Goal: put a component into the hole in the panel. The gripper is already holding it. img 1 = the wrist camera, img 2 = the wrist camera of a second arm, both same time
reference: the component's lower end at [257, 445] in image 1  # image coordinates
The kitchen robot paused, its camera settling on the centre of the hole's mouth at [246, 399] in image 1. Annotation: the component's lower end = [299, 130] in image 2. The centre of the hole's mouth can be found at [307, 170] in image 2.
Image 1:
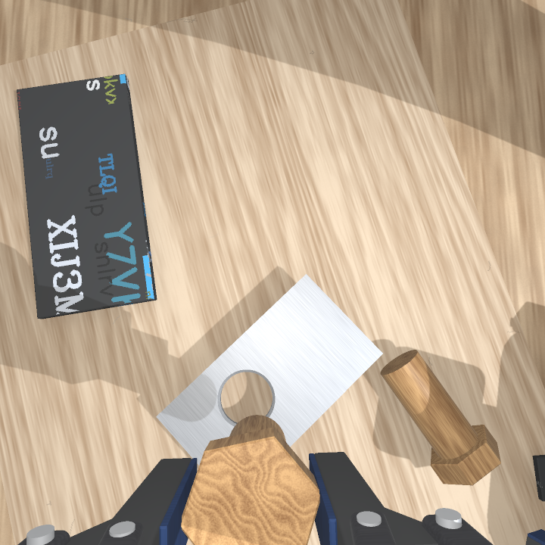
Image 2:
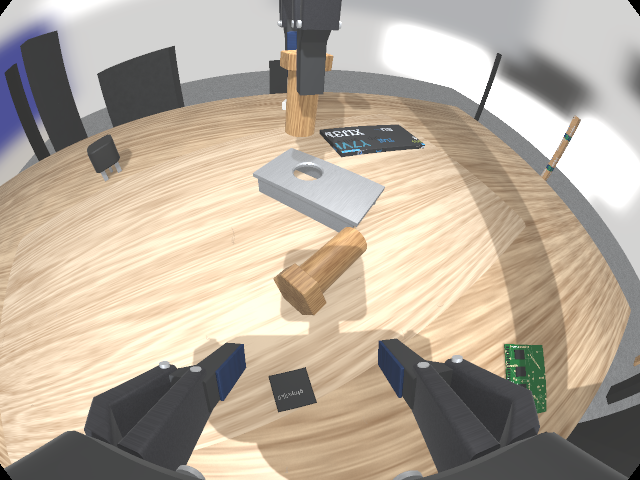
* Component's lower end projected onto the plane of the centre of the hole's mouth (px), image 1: [258, 419]

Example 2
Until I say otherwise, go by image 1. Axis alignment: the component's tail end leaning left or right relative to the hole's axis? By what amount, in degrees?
0 degrees
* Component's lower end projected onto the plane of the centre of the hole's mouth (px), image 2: [298, 175]
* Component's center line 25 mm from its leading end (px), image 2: [302, 100]
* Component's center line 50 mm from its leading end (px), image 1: [252, 493]

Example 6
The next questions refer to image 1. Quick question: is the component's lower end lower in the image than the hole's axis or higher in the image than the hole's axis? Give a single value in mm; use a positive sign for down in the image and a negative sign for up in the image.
9.5

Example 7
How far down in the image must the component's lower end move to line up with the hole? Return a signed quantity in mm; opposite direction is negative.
-9.5

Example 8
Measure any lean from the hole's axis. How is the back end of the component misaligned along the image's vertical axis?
Tilted up

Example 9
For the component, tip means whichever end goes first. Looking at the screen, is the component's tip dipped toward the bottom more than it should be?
Yes
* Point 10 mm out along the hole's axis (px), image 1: [245, 403]
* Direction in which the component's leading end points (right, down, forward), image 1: [-0.01, 0.18, 0.98]
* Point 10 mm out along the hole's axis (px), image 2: [308, 161]
